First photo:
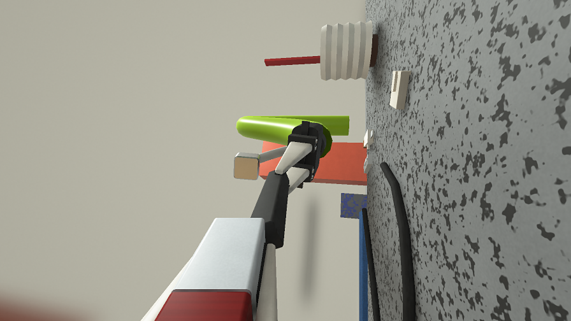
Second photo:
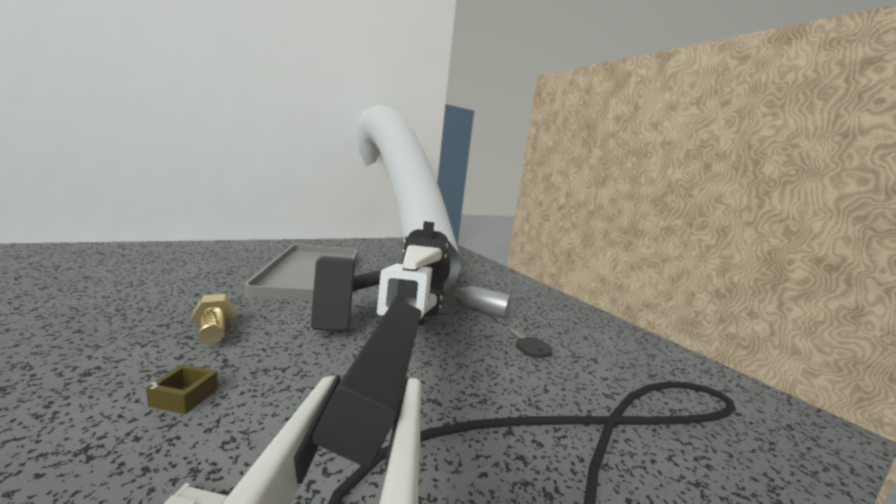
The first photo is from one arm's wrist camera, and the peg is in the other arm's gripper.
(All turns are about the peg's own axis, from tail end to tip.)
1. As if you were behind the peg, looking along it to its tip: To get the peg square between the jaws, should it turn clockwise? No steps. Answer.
No
